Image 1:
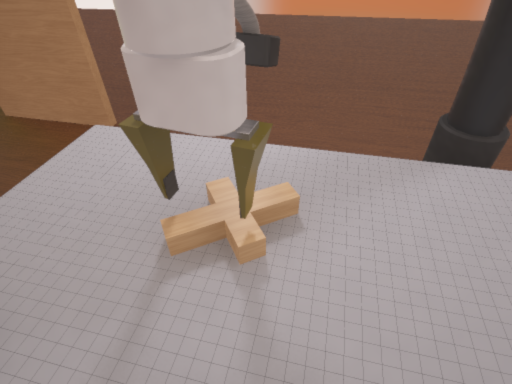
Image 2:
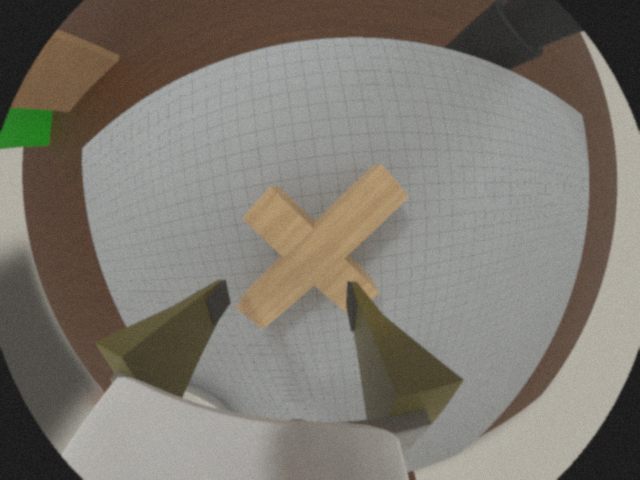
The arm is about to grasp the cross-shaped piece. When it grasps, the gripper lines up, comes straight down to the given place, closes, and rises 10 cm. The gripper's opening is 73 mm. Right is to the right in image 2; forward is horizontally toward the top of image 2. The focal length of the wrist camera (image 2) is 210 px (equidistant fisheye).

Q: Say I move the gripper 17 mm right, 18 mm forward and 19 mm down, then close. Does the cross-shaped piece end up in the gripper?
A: Yes.

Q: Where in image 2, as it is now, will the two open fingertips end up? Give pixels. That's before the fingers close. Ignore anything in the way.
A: [259, 255] and [370, 254]

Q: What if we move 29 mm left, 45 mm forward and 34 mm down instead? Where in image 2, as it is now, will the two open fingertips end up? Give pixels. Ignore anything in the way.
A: [205, 213] and [300, 209]

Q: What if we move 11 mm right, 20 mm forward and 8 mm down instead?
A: [244, 257] and [363, 257]

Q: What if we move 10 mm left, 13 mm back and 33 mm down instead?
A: [235, 284] and [327, 286]
